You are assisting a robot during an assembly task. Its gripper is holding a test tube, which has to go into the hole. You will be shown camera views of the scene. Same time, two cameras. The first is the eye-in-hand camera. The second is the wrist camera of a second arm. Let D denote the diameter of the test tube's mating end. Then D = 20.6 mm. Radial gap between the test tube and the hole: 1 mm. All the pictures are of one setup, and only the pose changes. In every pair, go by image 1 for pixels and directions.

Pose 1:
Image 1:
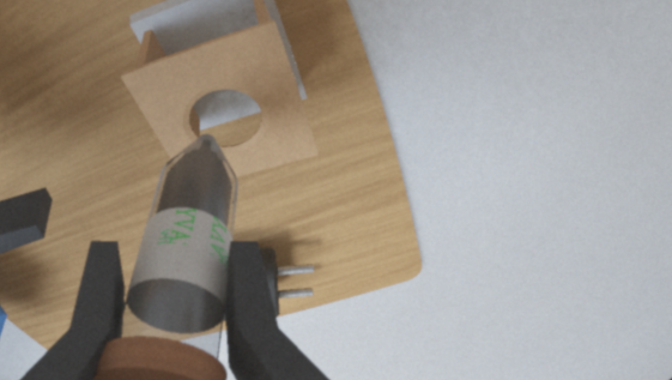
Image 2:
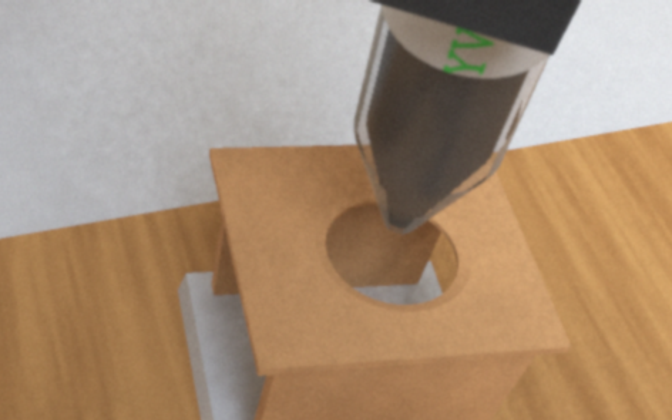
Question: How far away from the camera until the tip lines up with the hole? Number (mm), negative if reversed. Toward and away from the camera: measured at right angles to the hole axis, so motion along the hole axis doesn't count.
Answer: 1.7
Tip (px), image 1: [207, 141]

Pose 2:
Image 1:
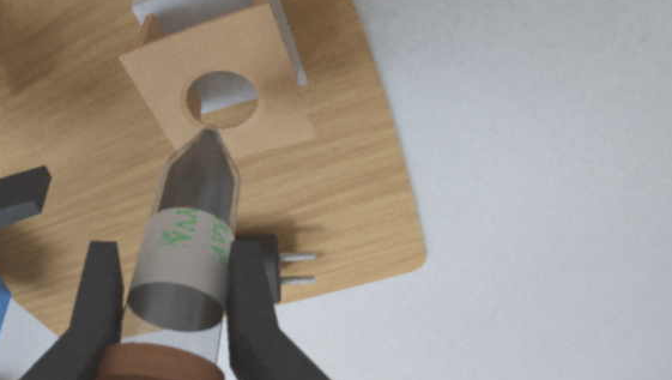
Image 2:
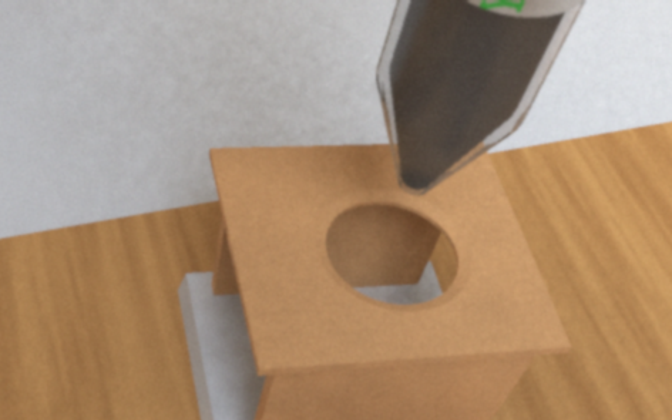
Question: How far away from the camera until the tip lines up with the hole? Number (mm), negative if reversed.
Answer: 1.1
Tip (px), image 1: [210, 133]

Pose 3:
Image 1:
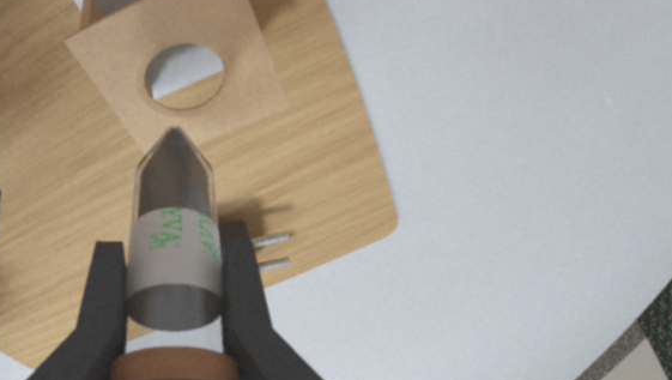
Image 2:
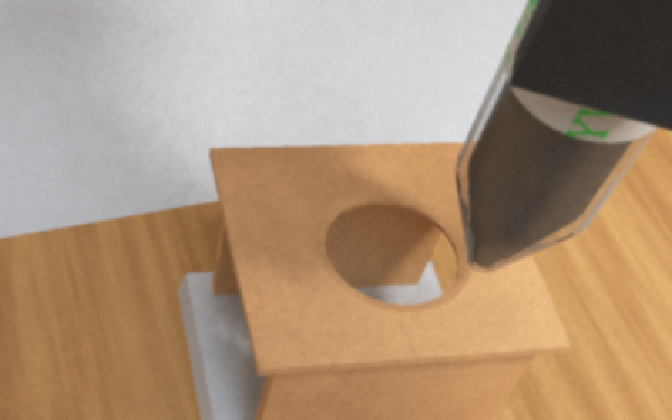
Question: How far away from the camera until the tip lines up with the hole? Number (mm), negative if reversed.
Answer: -12.6
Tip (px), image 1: [174, 132]

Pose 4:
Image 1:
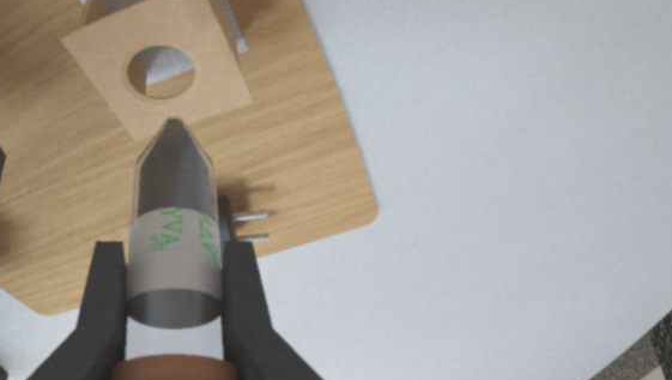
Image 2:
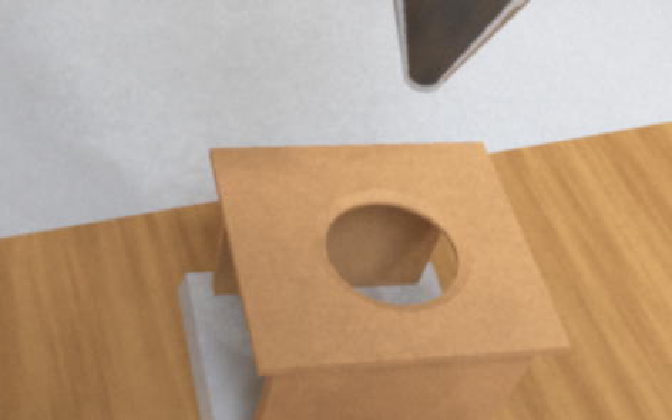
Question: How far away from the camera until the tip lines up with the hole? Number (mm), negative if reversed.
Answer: 4.7
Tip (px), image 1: [174, 122]

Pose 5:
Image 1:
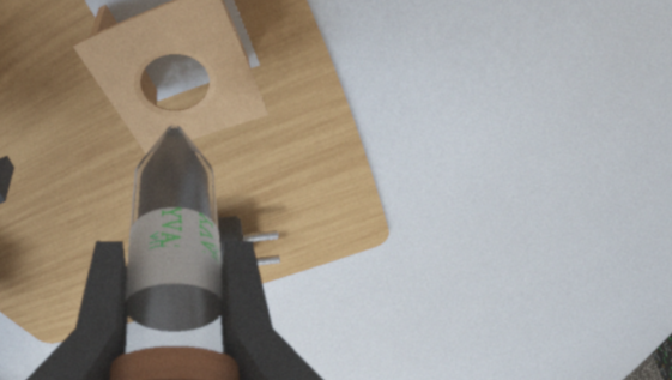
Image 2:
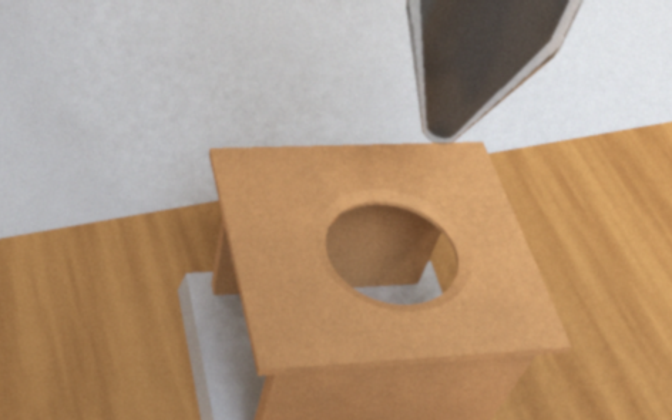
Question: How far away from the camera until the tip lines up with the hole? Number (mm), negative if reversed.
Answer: 0.0
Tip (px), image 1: [174, 132]

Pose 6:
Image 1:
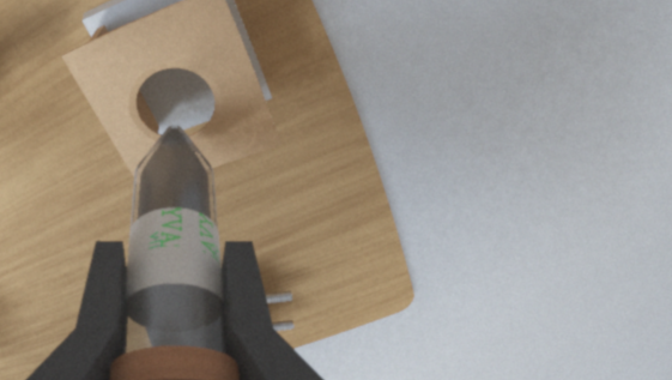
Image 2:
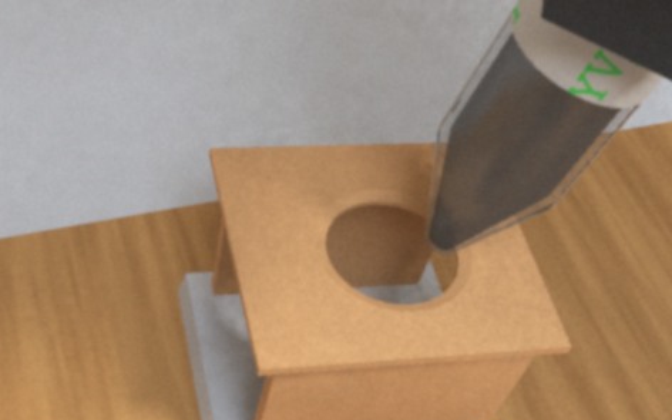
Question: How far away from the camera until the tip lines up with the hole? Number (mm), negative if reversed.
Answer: -6.6
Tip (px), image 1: [174, 132]
